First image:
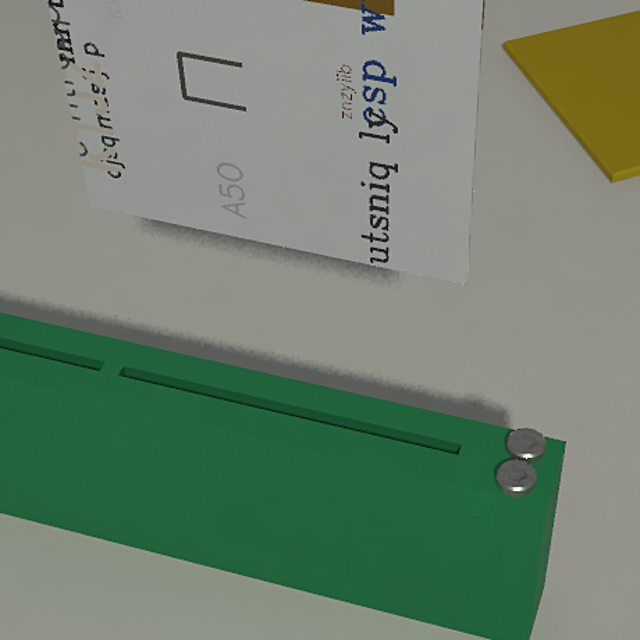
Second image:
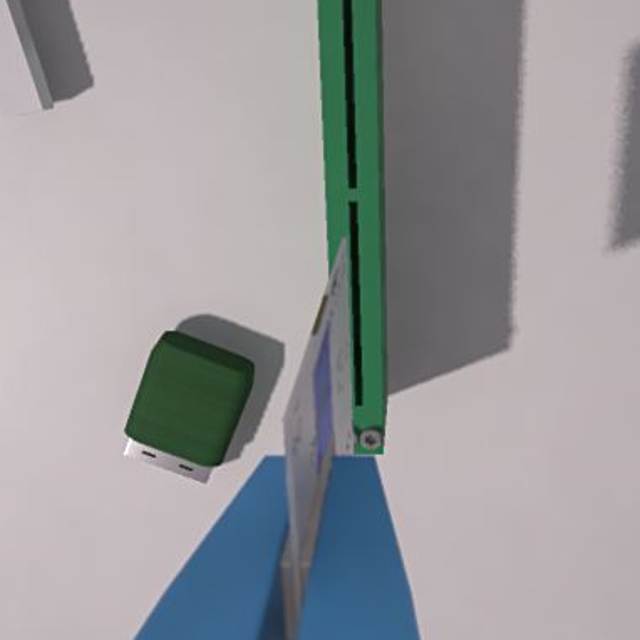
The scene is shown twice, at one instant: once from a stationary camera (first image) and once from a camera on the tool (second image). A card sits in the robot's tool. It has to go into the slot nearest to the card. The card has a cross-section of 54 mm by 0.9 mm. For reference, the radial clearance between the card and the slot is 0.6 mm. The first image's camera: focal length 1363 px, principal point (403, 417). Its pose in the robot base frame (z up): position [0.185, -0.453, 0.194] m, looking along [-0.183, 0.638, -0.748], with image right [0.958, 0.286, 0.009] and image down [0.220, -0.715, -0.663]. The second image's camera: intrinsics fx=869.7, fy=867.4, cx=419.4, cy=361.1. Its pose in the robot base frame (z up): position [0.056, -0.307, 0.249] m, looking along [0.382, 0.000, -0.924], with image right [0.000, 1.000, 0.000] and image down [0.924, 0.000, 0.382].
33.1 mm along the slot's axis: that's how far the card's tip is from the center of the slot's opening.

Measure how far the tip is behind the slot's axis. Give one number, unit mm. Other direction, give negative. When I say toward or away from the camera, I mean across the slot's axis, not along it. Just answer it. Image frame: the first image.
0
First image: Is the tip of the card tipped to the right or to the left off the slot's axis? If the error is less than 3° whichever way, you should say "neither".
neither
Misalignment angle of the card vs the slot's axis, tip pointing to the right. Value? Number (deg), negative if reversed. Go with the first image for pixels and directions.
0
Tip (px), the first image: (274, 243)
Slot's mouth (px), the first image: (286, 409)
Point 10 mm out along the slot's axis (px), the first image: (282, 364)
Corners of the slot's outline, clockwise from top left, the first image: (125, 366), (460, 444), (456, 454), (119, 375)
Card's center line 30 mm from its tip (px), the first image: (259, 52)
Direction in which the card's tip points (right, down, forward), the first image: [-0.01, 0.66, 0.75]
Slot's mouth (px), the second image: (356, 308)
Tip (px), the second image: (348, 357)
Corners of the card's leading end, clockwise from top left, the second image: (342, 244), (346, 244), (353, 459), (350, 459)
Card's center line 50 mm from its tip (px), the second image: (326, 469)
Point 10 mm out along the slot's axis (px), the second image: (353, 321)
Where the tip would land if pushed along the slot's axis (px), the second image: (358, 308)
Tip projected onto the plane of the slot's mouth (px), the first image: (287, 406)
